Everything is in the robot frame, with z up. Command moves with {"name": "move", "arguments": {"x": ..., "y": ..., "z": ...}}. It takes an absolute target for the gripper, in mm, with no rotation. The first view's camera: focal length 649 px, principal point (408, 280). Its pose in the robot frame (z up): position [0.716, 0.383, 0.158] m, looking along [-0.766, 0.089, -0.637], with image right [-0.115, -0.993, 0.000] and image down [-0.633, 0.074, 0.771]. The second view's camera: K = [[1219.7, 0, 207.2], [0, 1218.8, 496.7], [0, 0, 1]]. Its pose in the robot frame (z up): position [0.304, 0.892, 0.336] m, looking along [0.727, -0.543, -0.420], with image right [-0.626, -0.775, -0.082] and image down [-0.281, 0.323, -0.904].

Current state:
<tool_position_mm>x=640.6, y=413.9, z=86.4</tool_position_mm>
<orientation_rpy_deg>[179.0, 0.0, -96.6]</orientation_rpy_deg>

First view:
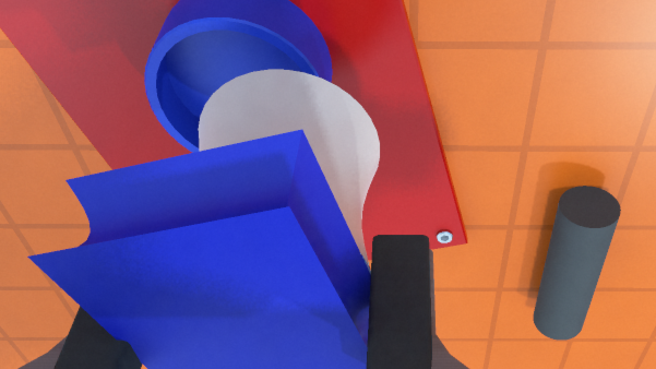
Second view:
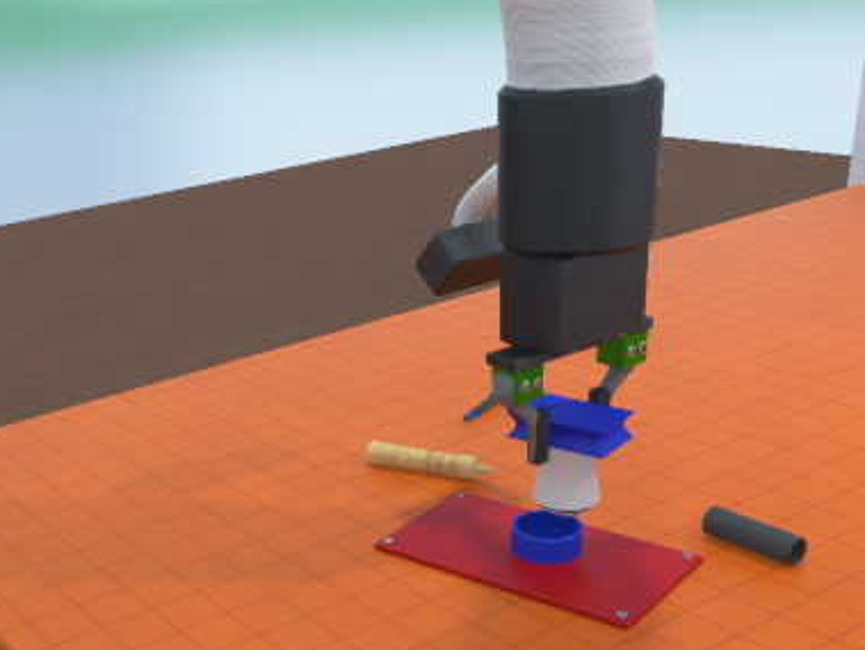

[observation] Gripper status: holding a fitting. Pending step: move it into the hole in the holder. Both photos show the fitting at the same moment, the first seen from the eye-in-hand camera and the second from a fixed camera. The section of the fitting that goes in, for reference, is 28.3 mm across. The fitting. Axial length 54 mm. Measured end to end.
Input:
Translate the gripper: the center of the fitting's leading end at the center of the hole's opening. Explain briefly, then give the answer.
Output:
Now at x=640.6, y=413.9, z=86.4
Move by x=2.3, y=11.7, z=-4.5
x: 640.6 + 2.3 = 642.9
y: 413.9 + 11.7 = 425.6
z: 86.4 - 4.5 = 81.9
Final answer: {"name": "move", "arguments": {"x": 642.9, "y": 425.6, "z": 81.9}}
